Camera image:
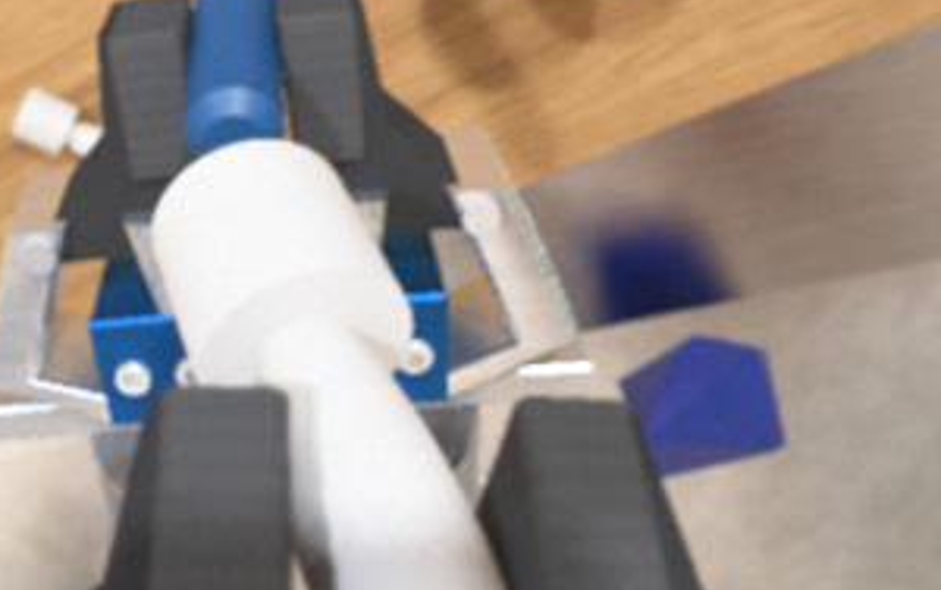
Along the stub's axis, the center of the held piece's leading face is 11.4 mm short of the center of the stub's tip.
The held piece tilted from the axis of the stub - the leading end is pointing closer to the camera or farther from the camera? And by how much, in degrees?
2° closer
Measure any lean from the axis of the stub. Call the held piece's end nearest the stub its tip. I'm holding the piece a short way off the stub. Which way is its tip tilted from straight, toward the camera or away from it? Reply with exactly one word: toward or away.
toward
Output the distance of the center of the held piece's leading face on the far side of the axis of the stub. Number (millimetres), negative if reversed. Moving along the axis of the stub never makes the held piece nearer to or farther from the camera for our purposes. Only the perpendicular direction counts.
1.5
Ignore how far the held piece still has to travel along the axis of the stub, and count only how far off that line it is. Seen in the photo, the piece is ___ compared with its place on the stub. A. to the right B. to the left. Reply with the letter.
A
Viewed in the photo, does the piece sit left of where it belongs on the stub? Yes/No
No
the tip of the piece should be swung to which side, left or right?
right
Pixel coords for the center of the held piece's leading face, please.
[248, 220]
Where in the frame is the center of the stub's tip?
[234, 142]
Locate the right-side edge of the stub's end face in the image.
[267, 142]
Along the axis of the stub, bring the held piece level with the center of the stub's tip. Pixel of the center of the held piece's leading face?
[248, 154]
